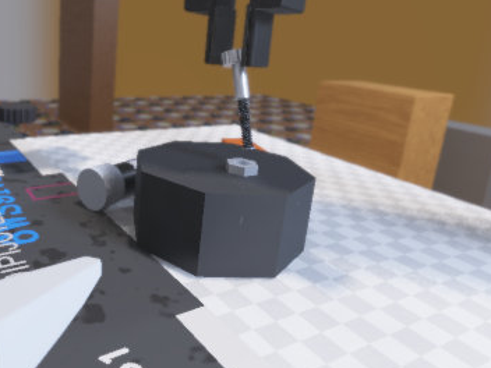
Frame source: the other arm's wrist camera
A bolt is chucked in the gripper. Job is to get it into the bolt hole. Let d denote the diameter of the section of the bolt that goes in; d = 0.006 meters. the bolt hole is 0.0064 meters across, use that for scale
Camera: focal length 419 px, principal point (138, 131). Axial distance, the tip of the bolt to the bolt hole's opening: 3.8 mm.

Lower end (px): (248, 148)
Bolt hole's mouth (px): (242, 162)
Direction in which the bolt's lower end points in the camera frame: [0.11, 0.99, -0.04]
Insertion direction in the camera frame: [-0.06, 0.97, 0.23]
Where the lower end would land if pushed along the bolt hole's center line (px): (247, 157)
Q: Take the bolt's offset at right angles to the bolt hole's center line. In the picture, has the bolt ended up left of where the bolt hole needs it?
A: No
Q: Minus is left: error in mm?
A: 1.8 mm
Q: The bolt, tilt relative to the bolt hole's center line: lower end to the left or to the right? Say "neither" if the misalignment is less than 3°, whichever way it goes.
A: Right
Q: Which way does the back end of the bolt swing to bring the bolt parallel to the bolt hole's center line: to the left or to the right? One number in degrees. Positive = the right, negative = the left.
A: 13
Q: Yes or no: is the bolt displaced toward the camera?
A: No
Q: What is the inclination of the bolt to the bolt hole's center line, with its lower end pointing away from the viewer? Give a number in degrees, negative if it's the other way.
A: -13
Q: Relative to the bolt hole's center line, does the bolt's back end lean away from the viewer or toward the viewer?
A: Away
